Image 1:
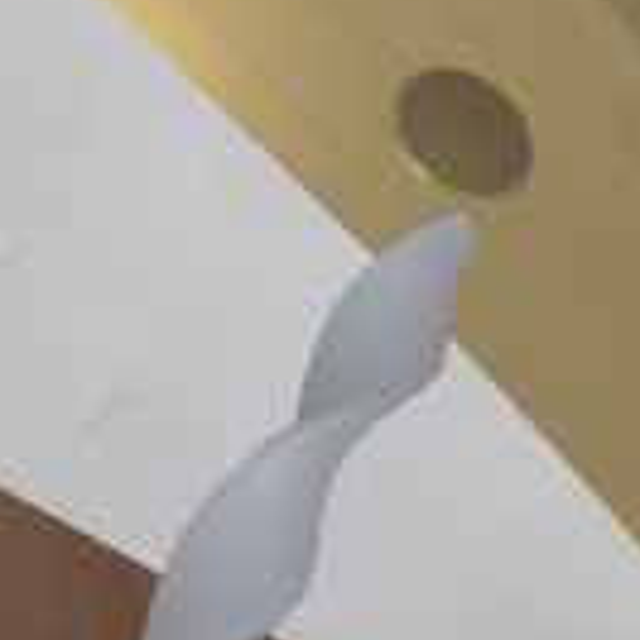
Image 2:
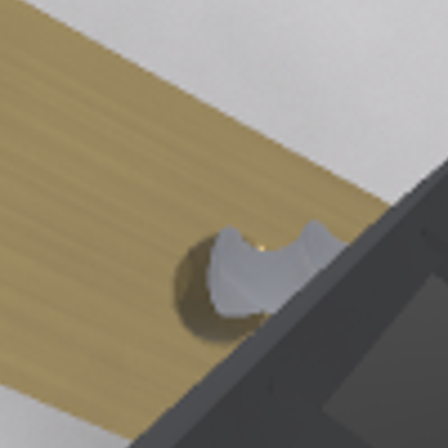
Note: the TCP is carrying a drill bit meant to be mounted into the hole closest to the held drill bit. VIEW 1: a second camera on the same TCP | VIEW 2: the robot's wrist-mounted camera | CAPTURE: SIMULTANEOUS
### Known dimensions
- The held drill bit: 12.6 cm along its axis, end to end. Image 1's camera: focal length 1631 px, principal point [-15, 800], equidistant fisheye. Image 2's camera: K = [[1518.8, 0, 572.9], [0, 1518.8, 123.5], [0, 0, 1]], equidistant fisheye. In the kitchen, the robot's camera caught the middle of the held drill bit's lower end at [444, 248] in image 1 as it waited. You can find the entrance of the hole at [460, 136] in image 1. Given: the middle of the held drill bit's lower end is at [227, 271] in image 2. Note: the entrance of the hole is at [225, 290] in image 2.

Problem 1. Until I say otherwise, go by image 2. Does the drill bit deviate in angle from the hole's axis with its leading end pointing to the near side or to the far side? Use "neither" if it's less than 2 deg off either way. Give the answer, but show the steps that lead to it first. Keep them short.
If it were straight, the drill bit would be seen about 24° from end-on
It's seen about 19° from end-on
Its rear end leans 24 - 19 = 5° to the near side, so its leading end points to the far side
Answer: Far side
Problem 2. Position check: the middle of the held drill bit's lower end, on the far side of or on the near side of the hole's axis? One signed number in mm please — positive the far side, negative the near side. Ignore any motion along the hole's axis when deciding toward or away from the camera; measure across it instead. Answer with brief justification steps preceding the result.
Image 2: leading end at [227, 271], hole at [225, 290]
Image 1: leading end at [444, 248], hole at [460, 136]
Let g be the gap along the axis, d the offset away from image 2's camera, and s the offset downward in image 2
s ≈ -2.5 mm
In image 2 it looks -0.3 mm out along the axis: 0.4 g + 0.91 d + 0.01 s = -0.3
In image 1 it looks 9.4 mm out along the axis: 0.64 g + 0.09 d - 0.76 s = 9.4
Solving: g = 12.5 mm, d = -5.8 mm
Answer: -5.8
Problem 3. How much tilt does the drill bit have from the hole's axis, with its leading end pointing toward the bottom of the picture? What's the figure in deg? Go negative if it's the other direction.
3
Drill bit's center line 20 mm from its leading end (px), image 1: [360, 381]
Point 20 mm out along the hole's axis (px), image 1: [371, 236]
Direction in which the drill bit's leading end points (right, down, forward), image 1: [0.53, -0.79, 0.32]
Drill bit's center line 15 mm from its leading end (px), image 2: [268, 271]
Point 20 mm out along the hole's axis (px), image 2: [288, 304]
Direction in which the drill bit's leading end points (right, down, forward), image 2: [-0.53, 0.08, 0.84]
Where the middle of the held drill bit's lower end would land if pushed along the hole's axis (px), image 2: [191, 264]
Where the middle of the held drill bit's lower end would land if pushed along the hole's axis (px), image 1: [497, 185]
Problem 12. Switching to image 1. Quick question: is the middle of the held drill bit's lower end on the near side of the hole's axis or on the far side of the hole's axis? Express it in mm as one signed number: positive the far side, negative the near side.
2.0
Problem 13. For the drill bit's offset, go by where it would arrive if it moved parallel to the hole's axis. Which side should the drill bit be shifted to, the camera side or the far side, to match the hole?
The camera side, 2.0 mm.
